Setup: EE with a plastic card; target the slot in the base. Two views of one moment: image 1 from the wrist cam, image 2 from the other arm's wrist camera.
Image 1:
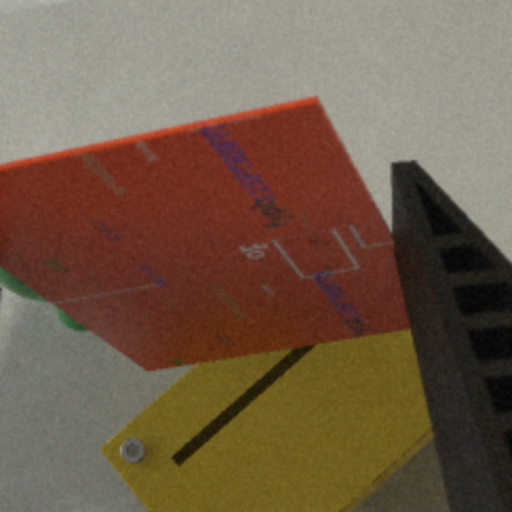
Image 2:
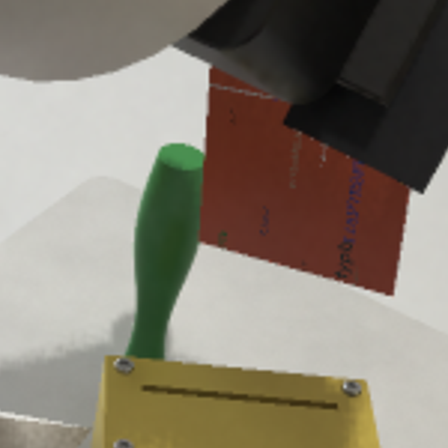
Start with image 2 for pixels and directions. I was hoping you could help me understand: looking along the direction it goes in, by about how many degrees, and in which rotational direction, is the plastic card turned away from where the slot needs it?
35.1° clockwise

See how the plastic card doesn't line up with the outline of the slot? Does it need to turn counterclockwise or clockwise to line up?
counterclockwise

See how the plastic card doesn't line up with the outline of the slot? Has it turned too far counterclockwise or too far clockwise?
clockwise

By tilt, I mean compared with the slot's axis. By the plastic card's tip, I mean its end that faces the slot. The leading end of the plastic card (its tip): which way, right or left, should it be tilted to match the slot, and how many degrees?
Left, 8.5°

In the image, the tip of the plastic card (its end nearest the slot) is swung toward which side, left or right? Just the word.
right

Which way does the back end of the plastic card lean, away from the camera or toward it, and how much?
Away from the camera, 11.1 degrees.

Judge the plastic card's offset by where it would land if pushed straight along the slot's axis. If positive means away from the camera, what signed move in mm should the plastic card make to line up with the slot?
+5.1 mm

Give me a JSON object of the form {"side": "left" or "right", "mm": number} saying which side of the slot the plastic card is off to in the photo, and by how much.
{"side": "right", "mm": 4.0}

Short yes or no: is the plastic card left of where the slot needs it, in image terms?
No
